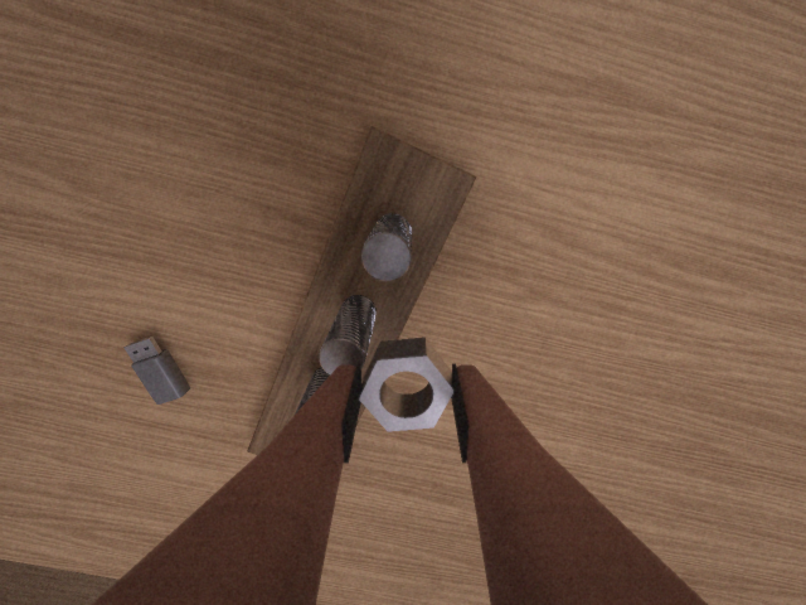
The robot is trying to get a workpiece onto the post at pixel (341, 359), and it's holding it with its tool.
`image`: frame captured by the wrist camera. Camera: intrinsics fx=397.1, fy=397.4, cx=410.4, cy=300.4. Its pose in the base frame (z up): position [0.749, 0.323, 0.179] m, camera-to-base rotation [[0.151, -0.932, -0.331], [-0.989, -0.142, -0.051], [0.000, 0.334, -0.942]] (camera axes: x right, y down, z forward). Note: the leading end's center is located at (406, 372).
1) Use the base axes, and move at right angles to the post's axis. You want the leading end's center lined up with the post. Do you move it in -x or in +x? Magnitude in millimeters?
+x, 1.6 mm

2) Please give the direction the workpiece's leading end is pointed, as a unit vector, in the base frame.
[0.00, 0.00, -1.00]

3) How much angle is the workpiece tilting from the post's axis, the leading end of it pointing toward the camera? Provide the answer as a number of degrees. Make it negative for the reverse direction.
0

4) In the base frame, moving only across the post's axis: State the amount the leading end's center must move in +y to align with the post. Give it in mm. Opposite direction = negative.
+22.4

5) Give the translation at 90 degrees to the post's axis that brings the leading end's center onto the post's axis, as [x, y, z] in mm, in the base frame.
[1.6, 22.4, 0.0]

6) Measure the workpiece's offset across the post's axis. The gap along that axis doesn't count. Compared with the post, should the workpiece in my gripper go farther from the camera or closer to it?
It should go closer to the camera.

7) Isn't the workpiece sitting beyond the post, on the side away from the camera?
Yes

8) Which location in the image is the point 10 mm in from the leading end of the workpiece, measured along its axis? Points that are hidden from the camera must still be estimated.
(406, 388)

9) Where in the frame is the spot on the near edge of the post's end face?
(344, 340)

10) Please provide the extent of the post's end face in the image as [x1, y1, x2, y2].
[320, 340, 363, 378]

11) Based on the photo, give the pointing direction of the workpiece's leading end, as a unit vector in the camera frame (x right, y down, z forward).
[0.00, -0.33, 0.94]

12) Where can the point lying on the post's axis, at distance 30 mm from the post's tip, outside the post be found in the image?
(323, 413)

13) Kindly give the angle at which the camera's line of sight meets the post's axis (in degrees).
29°

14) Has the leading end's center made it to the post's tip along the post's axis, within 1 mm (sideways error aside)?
Yes

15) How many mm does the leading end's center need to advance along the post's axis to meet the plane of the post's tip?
0.1 mm

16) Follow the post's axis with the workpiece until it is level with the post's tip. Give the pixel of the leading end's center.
(406, 372)
